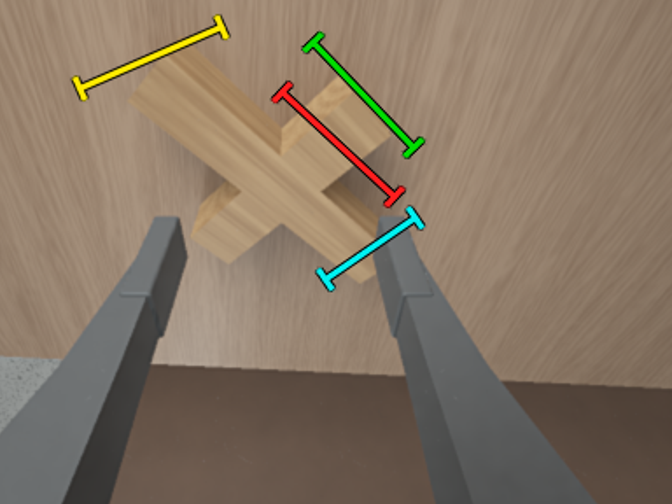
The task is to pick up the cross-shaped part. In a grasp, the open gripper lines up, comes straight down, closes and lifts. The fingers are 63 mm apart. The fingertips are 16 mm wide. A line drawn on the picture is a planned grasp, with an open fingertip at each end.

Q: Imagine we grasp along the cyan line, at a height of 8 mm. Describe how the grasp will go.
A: It's held firmly, and lifts cleanly.
